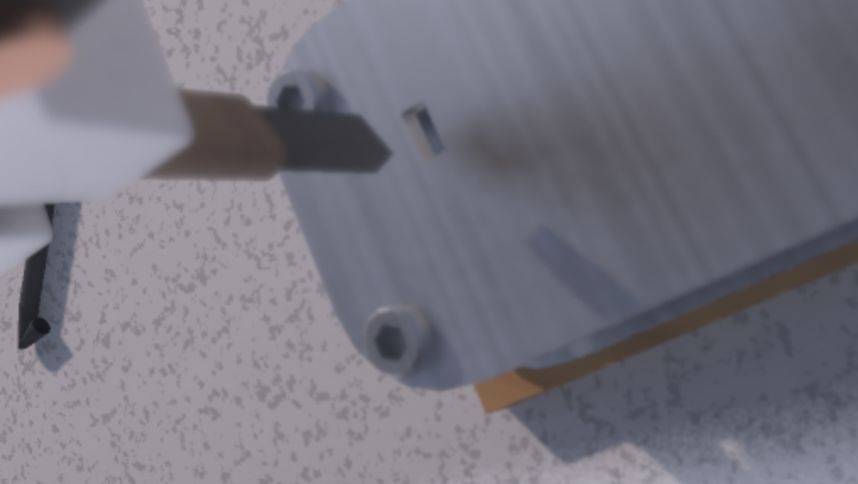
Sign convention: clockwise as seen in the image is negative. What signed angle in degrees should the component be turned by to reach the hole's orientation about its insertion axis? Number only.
-18
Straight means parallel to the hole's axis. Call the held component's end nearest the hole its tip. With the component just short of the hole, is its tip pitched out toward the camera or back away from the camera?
Back away from the camera
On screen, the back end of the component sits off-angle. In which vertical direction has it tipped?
Up
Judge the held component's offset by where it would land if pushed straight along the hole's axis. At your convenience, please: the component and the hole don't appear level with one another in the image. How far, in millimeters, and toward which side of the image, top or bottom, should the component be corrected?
Toward the top, 1.0 mm
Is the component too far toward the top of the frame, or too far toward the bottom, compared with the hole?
Too far toward the bottom
